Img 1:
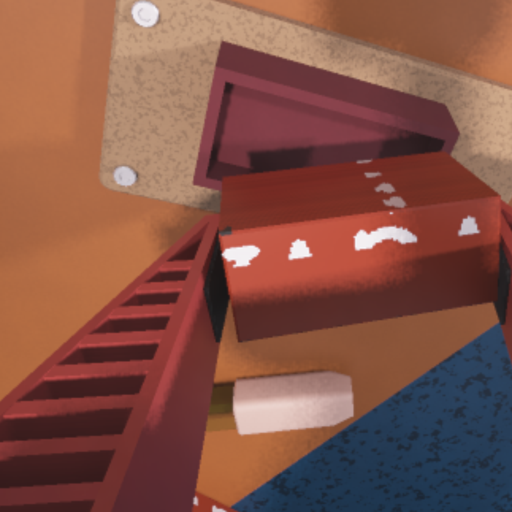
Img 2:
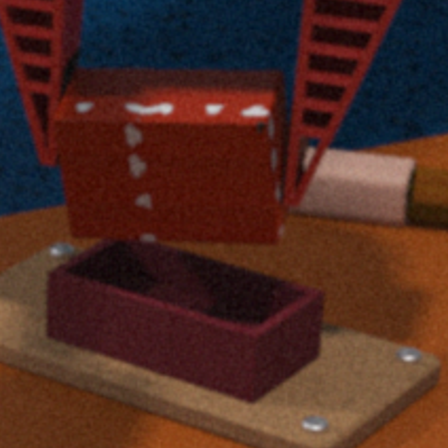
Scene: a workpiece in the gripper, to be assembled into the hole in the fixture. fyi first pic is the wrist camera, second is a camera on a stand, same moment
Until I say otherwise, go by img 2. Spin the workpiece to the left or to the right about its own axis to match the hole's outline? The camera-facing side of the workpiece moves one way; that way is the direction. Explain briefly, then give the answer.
Across its leading end, its midline runs from (82, 212) to (286, 219)
Matched to the hole, that would run from (96, 191) to (273, 241)
So it's rolled about 20° to the right
Final answer: left
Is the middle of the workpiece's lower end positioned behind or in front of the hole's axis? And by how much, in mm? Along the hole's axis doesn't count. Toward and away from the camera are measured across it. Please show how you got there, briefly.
Img 2: leading end at (183, 216), hole at (184, 281)
Img 1: leading end at (340, 208), hole at (326, 159)
Let g be the gap along the axis, d the offset away from img 2's camera, and s the offset to the right in img 2
s ≈ -0.9 mm
In img 2 it looks 12.7 mm out along the axis: 0.91 g + 0.42 d = 12.7
In img 1 it looks 9.3 mm out along the axis: 0.47 g + 0.87 d + 0.15 s = 9.3
Solving: g = 11.9 mm, d = 4.4 mm
Final answer: 4.4 mm behind
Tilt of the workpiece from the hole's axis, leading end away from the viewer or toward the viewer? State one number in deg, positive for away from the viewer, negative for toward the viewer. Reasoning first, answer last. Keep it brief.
If it were straight, the workpiece would be seen about 66° from end-on
It's seen about 55° from end-on
Its rear end leans 66 - 55 = 11° toward the viewer, so its leading end points away from the viewer
Final answer: 11
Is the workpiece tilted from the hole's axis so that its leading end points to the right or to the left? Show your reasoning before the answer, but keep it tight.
Leading end at (183, 216)
20 mm back along its center line: (172, 129)
If it were straight, that would be at (187, 118)
The difference has a component of 14.5 px to the left
At about 5.32 px/mm, that's 14.5 / 5.32 = 2.7 mm
Its rear end leans asin(2.7 / 20) = 8° that way, so its leading end points to the right
Final answer: right
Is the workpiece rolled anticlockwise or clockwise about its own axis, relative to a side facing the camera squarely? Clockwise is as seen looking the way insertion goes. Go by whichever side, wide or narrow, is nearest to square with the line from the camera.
clockwise
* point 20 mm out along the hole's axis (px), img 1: (332, 214)
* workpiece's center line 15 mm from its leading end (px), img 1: (354, 238)
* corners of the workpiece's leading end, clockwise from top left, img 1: (222, 176), (444, 150), (445, 237), (237, 266)
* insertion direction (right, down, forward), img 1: [-0.11, -0.60, 0.80]
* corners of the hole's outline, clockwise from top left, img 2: (63, 271), (121, 237), (308, 292), (252, 330)
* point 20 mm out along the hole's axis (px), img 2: (189, 186)
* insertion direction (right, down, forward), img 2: [0.01, 0.87, 0.49]
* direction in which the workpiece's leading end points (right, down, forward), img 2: [0.16, 0.75, 0.64]
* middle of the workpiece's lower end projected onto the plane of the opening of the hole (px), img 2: (180, 272)
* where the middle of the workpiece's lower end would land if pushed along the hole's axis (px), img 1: (336, 176)
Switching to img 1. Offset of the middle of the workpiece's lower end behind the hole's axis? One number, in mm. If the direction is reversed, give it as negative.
4.2
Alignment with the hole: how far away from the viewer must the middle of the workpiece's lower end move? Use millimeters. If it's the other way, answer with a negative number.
-4.2
